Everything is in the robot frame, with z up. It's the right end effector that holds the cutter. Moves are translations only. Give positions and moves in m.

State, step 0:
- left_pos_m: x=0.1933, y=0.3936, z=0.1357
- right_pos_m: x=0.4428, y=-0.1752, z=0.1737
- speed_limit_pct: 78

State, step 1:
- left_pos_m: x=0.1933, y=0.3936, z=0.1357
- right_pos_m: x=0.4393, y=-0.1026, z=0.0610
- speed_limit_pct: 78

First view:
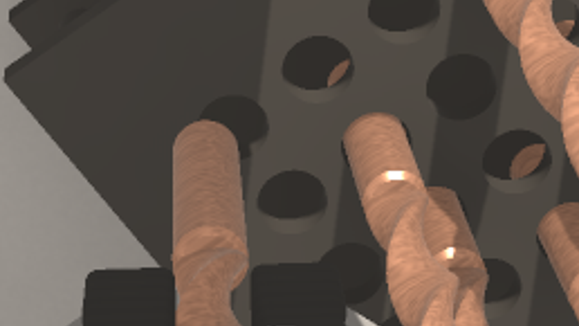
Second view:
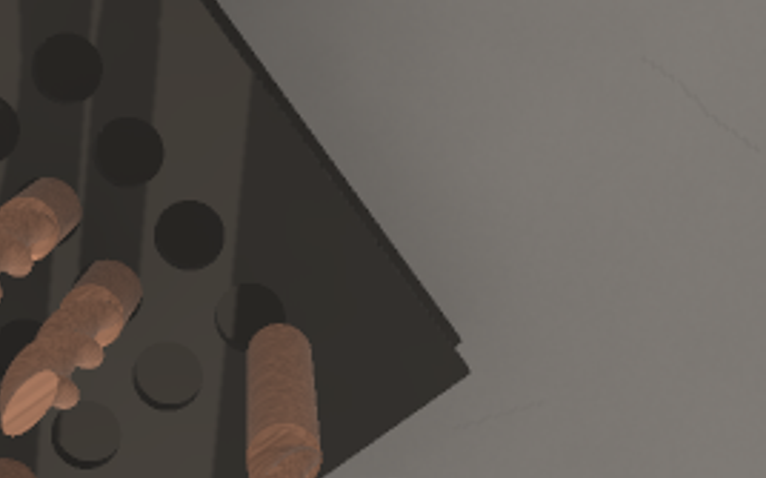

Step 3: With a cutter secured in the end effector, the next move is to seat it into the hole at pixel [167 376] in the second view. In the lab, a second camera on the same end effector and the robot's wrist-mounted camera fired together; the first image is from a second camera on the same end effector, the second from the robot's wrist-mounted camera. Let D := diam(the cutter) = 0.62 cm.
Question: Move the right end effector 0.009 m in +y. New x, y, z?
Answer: x=0.4393, y=-0.0936, z=0.0610
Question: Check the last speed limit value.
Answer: 78%
